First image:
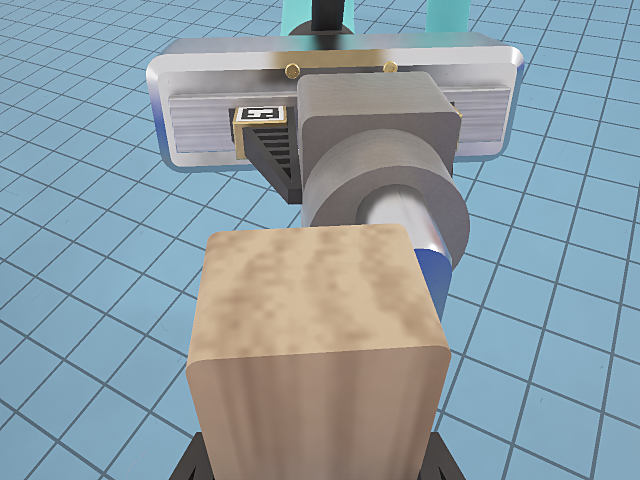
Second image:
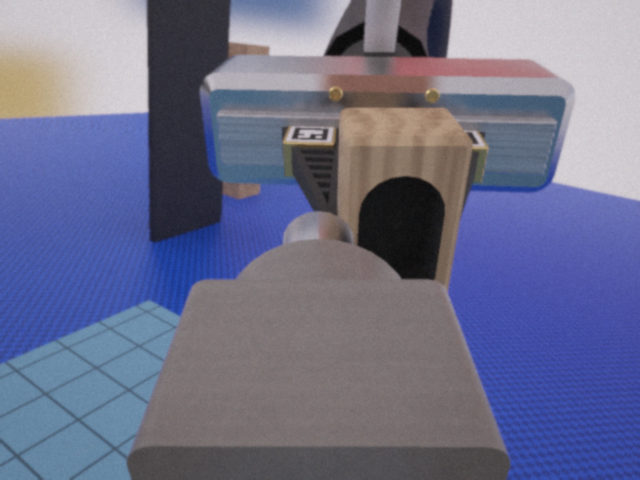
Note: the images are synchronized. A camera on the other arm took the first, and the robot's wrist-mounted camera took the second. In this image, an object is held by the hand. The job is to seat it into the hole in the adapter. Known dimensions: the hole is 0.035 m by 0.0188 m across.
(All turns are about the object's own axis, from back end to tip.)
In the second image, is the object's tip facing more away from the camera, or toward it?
away
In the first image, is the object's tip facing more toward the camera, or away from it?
toward
